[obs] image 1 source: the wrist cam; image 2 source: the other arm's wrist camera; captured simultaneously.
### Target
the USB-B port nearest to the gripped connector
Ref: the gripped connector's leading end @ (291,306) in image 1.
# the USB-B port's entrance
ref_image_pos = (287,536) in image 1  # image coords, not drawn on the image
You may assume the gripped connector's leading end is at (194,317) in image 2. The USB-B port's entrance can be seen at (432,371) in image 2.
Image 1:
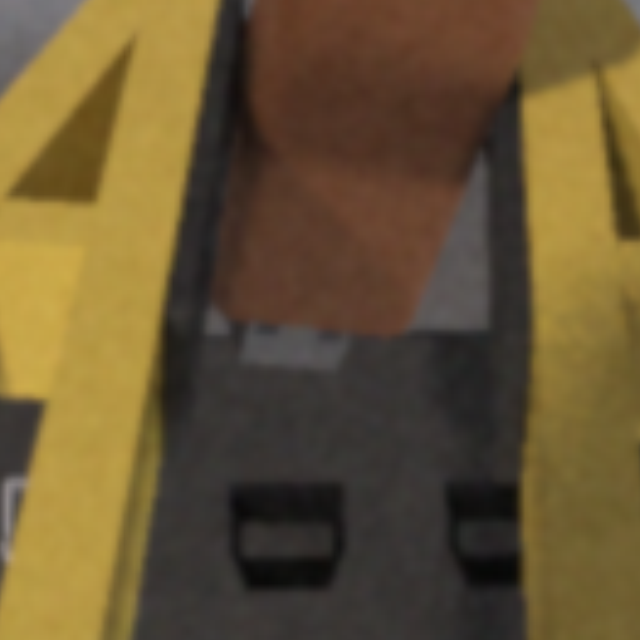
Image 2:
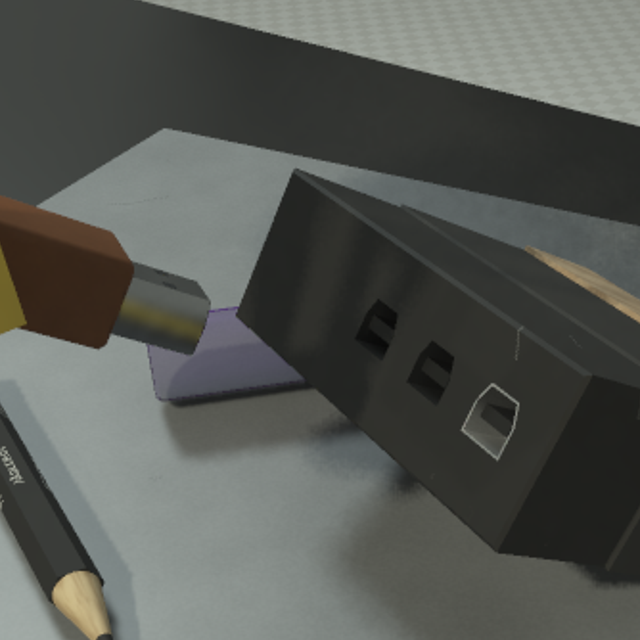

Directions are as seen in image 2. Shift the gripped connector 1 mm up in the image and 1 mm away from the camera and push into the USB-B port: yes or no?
No. That move goes the wrong way. Swing the gripped connector's back end 2.0 deg down in the image and 6.5 deg towards the camera, pivoting on its leading end. Turn it 4.6 deg counterclockwise, as seen from its back end. Move the gripped connector 1 mm up in the image and 1 mm towards the camera. Then guide it straight in.
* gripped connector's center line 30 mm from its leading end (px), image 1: (358,85)
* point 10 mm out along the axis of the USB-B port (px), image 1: (285,493)
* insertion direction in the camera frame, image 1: [0.02, 0.53, 0.85]
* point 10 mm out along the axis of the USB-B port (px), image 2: (383,359)
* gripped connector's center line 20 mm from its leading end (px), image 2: (47,273)
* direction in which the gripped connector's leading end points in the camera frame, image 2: [0.81, 0.11, 0.57]
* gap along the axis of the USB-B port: 42 mm
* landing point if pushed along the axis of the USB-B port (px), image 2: (426,375)
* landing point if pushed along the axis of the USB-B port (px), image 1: (297,521)
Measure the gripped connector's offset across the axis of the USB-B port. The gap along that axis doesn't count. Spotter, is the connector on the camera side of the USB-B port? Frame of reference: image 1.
No
